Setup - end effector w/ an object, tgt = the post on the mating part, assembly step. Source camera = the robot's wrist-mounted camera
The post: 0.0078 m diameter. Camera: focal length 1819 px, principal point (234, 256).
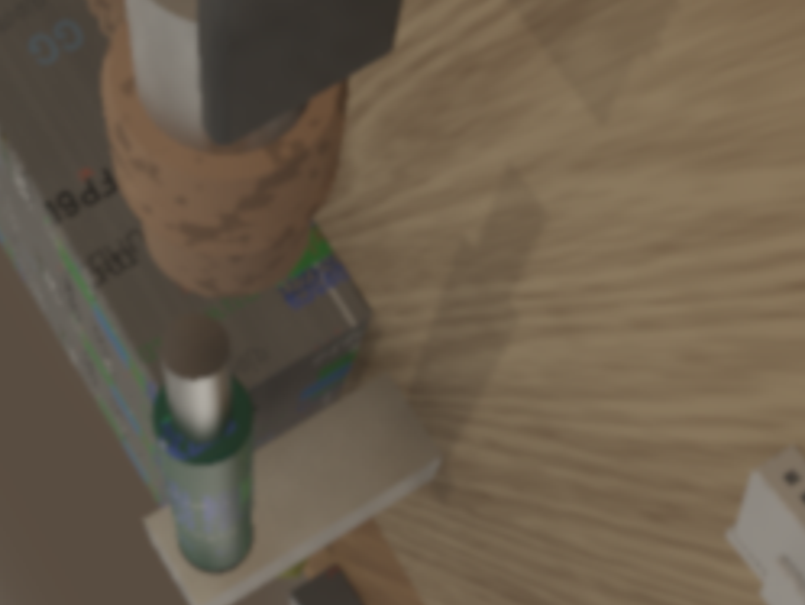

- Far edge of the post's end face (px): (192, 313)
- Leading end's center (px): (227, 218)
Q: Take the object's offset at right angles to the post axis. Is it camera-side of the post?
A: No.
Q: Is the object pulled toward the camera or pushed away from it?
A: pushed
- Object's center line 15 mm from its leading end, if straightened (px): (225, 162)
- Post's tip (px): (194, 346)
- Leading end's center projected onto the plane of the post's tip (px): (230, 300)
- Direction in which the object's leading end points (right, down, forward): [0.00, 0.32, 0.95]
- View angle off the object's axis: 20.0 degrees
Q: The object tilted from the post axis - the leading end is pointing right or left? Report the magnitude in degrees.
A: Left, 0.5 degrees
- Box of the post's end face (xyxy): [159, 313, 229, 380]
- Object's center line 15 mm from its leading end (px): (226, 160)
